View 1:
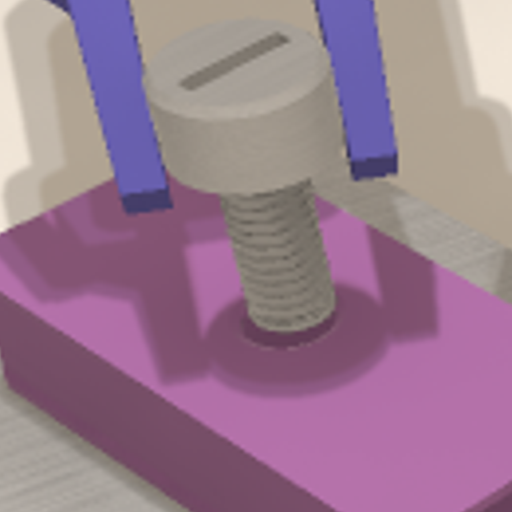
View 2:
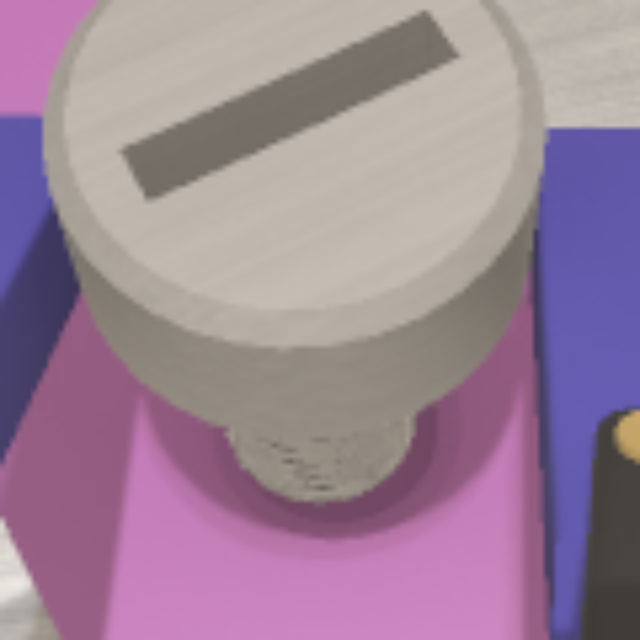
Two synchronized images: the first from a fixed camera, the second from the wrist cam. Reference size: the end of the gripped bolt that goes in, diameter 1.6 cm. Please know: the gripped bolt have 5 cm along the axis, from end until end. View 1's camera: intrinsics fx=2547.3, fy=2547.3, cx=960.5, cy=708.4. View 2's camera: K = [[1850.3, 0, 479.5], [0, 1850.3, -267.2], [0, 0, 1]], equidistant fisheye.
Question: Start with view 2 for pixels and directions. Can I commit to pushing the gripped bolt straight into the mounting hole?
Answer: No. Move the gripped bolt 1.1 mm right. Then push it straight in.
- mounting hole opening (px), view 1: (287, 314)
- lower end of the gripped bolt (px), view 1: (292, 307)
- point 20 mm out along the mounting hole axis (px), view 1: (267, 219)
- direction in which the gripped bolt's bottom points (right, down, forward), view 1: [0.01, 0.71, 0.71]
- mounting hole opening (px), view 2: (335, 423)
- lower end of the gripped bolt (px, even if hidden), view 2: (320, 418)
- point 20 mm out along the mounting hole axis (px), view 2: (322, 325)
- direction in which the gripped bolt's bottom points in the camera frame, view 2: [-0.04, 0.68, 0.73]
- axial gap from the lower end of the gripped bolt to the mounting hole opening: 1.3 mm
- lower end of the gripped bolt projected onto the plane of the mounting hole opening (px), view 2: (321, 423)
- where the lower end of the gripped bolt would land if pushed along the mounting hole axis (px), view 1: (294, 313)
